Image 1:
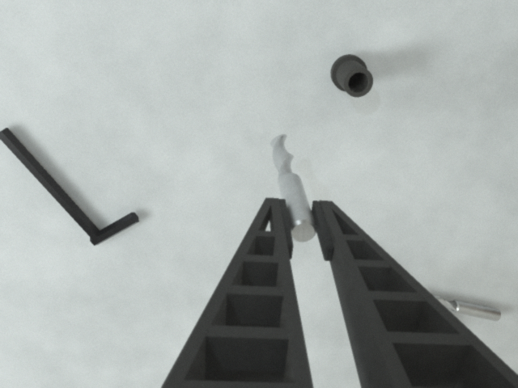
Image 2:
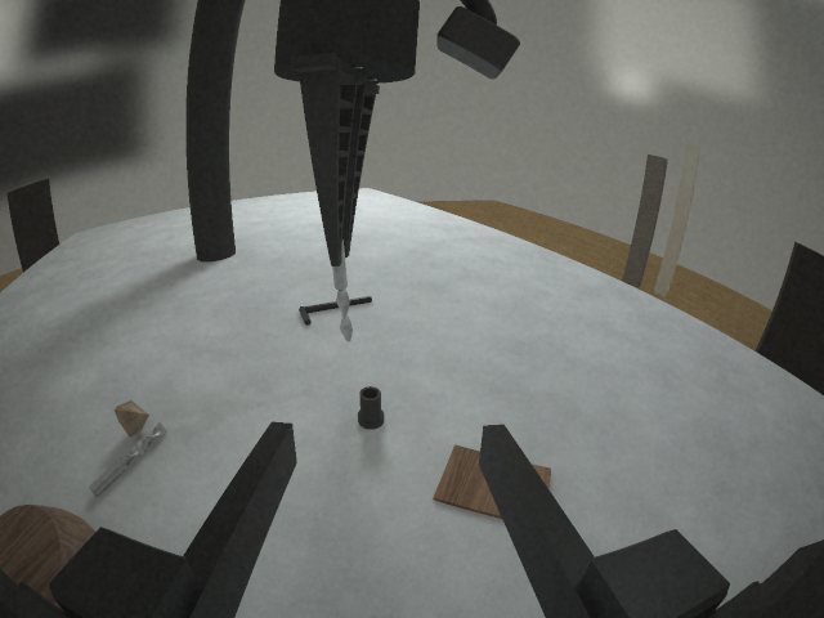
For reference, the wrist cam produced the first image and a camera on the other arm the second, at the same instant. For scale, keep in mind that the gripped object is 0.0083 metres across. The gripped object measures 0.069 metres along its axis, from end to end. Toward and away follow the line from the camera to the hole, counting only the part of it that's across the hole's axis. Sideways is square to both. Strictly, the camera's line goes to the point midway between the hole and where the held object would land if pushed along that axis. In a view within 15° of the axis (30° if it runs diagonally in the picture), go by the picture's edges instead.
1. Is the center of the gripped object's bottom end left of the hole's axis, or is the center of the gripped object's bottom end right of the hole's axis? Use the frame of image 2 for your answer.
left

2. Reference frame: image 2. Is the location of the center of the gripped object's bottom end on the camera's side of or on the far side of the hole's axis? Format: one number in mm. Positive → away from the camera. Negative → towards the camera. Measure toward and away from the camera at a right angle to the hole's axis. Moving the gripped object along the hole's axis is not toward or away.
+39.7

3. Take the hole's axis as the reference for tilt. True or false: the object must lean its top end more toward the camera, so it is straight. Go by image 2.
False

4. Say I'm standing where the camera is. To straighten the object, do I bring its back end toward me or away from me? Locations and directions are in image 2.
Away

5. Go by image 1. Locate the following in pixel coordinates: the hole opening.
(358, 82)

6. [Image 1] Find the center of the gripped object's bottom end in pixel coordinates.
(278, 140)

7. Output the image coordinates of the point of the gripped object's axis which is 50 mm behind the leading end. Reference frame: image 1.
(294, 199)

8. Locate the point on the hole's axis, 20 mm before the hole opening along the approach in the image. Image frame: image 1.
(369, 93)

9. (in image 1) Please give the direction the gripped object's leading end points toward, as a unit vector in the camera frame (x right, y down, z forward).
[-0.07, -0.50, 0.86]

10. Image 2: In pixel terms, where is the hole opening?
(370, 393)

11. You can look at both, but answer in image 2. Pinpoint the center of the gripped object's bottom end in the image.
(347, 338)

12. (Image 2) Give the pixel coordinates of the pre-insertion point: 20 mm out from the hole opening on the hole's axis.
(369, 367)

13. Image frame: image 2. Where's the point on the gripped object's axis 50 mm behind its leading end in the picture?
(339, 270)

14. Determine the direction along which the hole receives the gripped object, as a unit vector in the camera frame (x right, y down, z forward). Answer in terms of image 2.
[-0.05, 0.89, 0.45]

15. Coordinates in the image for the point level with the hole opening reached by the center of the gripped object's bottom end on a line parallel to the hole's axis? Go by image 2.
(348, 356)

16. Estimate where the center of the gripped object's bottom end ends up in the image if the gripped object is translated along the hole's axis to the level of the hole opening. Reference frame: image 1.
(276, 129)
